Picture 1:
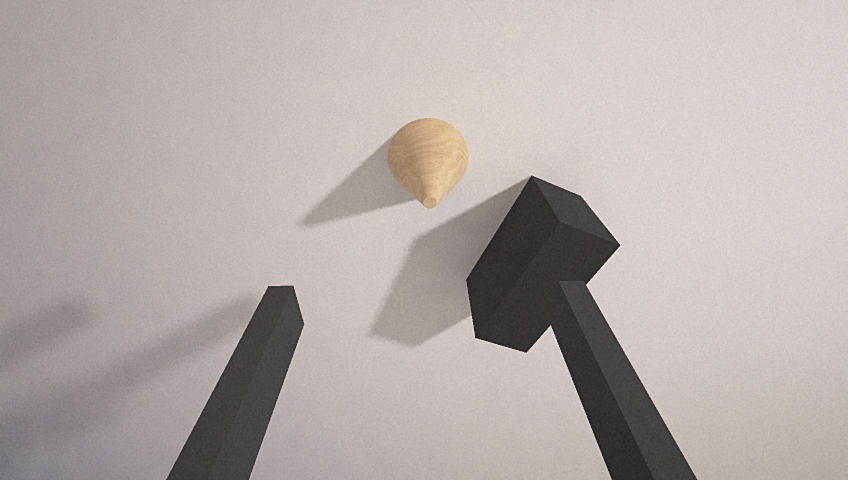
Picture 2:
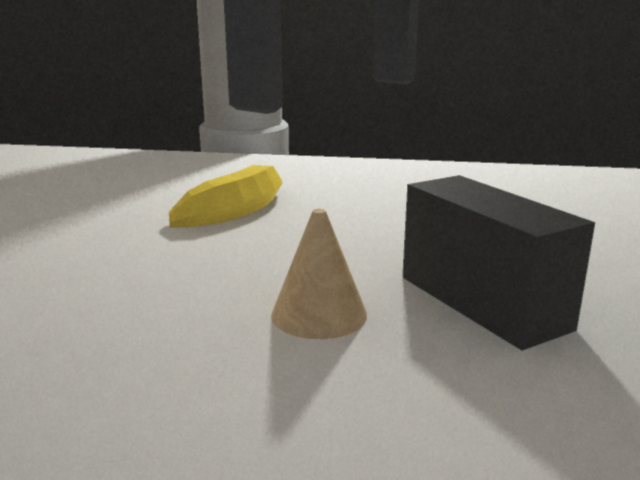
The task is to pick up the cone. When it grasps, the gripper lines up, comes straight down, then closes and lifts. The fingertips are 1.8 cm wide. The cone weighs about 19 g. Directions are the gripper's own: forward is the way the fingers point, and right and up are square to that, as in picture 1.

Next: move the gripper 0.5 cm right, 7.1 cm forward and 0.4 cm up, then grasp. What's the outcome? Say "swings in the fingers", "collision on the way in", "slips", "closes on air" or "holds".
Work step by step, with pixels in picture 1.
Open fingertips: (349, 195) and (520, 192)
Their height above the table: 3.2 cm
Way in: clear.
The fingers overlap it by 2.0 cm from their tips.
Width at the pads: 1.9 cm
Once gripped, the pads press on it about 20° from head-on.
Weight: about 19 g
Center of mass: (428, 169), 0.3 cm horizontally from the middle of where it's gripped
The pads can hold that.
Answer: holds

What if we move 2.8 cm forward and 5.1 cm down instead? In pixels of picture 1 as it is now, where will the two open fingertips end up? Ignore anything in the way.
(338, 338) and (515, 335)

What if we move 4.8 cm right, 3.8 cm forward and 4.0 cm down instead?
(437, 306) and (612, 303)

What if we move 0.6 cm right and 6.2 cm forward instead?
(349, 211) and (525, 208)
